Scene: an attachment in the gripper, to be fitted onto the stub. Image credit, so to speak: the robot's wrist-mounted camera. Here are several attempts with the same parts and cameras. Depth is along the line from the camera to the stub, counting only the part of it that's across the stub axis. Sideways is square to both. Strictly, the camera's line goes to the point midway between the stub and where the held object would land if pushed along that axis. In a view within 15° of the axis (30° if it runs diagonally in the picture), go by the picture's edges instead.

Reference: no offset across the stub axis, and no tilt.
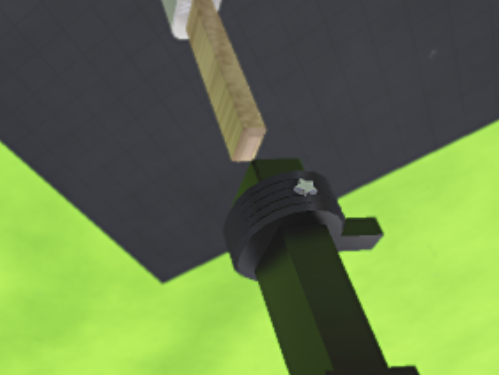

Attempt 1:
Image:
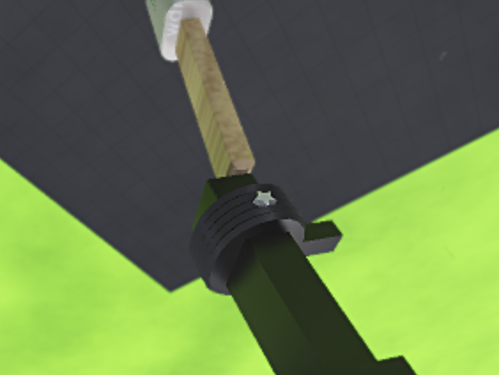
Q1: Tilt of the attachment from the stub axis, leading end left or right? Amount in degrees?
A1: 9.8° left
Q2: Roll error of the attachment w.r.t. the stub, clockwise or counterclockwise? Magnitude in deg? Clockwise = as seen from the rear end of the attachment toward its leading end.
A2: 2.0° clockwise
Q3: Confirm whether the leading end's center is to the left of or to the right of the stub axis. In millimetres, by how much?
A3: 5.0 mm left
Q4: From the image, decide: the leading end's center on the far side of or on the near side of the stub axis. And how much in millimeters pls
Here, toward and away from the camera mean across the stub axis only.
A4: 1.8 mm to the far side
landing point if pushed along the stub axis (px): (218,195)
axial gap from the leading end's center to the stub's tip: 2.0 mm

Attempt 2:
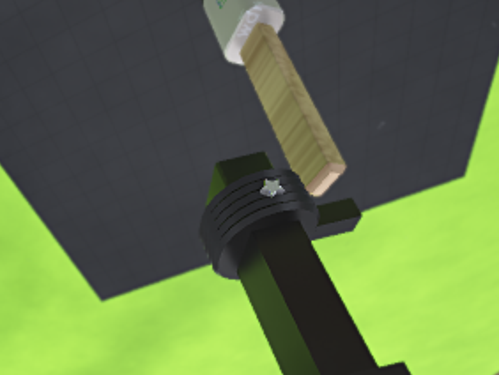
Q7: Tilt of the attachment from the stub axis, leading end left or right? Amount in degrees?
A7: 3.8° left
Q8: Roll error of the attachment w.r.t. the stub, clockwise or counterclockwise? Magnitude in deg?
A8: 21.3° counterclockwise
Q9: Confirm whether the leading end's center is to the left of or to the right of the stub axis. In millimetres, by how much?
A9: 16.6 mm left
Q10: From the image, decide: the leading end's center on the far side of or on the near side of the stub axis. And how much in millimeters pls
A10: 17.5 mm to the near side
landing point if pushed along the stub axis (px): (231,175)
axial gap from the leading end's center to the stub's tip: 1.8 mm

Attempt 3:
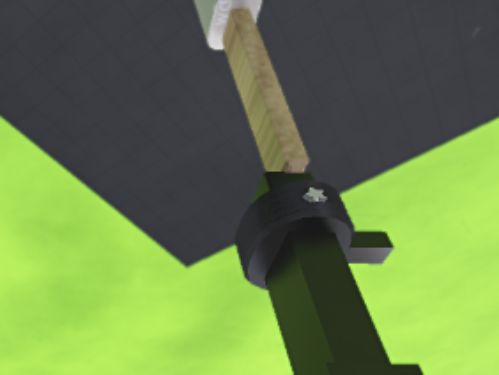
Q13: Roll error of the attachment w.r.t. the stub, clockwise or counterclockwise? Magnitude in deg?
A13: 2.3° clockwise
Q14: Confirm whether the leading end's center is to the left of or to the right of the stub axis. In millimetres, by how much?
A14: 4.2 mm left
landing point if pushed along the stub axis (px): (272,186)
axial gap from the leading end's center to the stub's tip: 3.6 mm

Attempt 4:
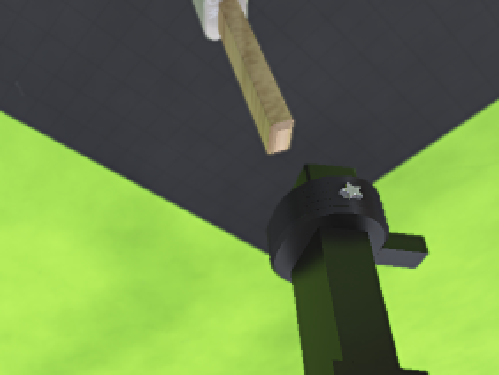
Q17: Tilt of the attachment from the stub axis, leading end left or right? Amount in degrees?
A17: 8.4° right
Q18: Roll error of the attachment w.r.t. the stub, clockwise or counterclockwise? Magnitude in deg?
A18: 15.8° clockwise
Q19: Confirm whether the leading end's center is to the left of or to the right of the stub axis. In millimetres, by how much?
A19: 2.3 mm right
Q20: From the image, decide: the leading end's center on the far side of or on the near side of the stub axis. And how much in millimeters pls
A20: 2.2 mm to the near side
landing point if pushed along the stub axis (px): (288,129)
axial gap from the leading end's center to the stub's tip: 20.5 mm

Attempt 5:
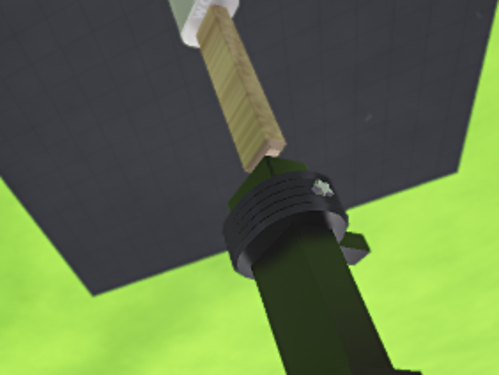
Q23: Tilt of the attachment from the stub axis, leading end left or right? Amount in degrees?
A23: 0.0°
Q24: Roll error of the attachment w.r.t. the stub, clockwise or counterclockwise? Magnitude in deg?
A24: 2.9° clockwise
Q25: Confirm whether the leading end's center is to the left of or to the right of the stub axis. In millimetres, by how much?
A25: 2.0 mm left
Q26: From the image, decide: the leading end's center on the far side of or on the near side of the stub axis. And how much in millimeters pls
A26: 1.6 mm to the near side
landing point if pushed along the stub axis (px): (255,161)
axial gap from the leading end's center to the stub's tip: 7.4 mm

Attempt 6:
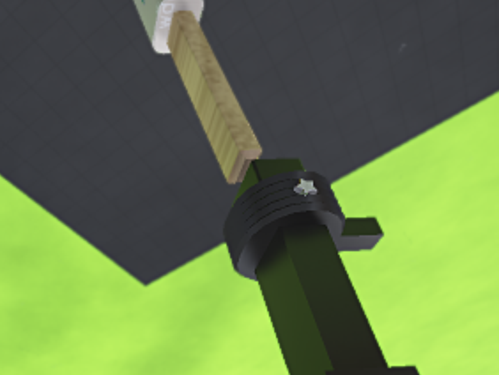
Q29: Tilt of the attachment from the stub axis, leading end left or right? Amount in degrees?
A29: 3.4° right
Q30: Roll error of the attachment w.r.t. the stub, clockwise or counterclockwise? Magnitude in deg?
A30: 0.0°
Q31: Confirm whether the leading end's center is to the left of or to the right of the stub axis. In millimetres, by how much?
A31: 2.0 mm right
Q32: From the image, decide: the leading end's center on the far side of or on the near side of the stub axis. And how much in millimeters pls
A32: 1.3 mm to the far side
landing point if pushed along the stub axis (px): (256,169)
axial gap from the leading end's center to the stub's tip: 4.6 mm

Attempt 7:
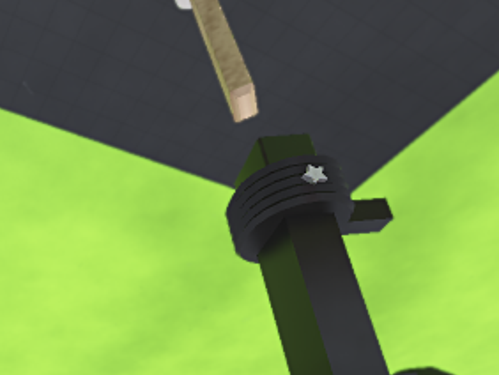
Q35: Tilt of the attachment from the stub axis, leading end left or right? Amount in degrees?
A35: 3.6° right
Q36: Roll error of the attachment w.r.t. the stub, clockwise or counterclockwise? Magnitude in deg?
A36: 25.1° clockwise
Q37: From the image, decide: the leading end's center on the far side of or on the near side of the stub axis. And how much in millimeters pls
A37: 4.5 mm to the near side
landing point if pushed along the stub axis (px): (242,91)
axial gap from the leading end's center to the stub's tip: 22.4 mm
